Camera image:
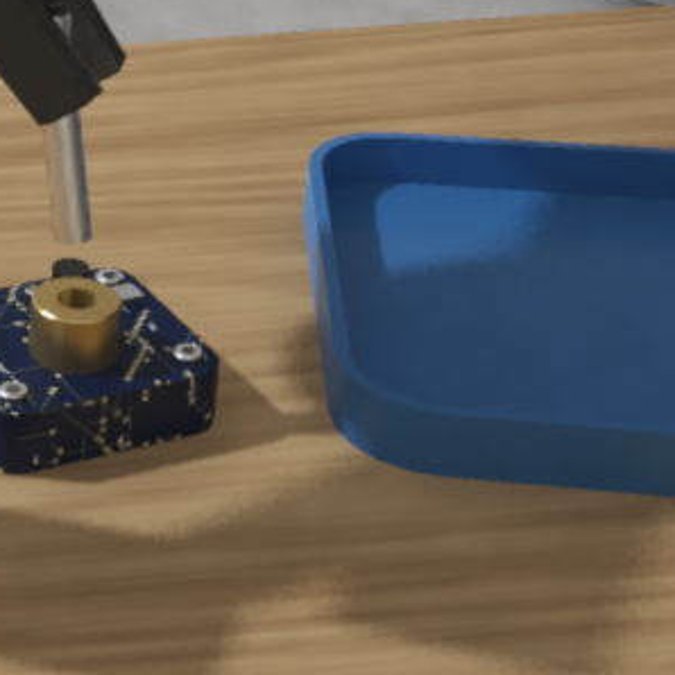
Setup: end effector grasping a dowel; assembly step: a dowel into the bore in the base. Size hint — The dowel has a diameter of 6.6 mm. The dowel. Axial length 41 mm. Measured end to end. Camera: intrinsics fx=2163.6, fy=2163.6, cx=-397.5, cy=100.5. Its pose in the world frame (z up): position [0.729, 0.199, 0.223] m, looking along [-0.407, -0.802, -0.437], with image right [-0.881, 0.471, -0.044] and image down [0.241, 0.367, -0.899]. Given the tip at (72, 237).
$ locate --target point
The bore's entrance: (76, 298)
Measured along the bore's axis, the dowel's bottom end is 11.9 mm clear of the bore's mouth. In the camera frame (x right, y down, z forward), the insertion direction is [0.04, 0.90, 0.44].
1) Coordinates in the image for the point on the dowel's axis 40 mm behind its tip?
(50, 16)
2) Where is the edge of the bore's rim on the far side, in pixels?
(77, 288)
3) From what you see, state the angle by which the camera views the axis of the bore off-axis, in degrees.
59°
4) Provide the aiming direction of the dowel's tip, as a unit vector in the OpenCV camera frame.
[0.16, 0.94, 0.30]
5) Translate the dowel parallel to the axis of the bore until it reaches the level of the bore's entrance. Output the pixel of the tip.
(69, 296)
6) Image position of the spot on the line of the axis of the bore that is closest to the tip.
(80, 239)
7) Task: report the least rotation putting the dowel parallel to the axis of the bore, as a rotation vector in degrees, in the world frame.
[-10, -2, 0]
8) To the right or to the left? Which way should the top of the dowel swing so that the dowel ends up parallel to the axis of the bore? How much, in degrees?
right, 8°
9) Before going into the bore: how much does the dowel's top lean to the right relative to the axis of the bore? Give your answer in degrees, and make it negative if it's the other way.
-8
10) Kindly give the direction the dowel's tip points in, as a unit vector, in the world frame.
[-0.04, 0.18, -0.98]
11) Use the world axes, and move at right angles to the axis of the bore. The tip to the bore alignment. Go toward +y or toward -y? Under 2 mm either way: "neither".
neither
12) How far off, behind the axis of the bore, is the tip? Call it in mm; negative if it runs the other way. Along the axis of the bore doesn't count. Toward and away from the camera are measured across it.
0
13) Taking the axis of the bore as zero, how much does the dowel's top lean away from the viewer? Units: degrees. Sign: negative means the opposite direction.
6
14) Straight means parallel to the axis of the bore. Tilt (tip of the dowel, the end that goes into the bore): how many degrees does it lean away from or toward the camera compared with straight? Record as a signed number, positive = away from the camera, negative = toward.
-6°
